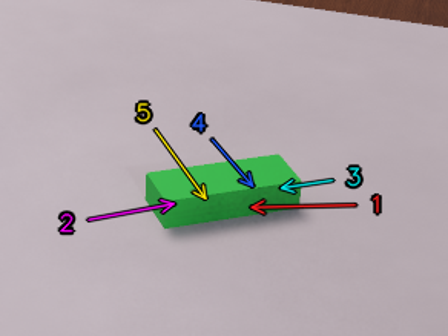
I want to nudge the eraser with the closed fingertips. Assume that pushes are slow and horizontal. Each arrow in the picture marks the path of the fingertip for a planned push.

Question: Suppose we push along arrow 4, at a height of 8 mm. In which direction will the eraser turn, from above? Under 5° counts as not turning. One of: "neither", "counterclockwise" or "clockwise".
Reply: clockwise
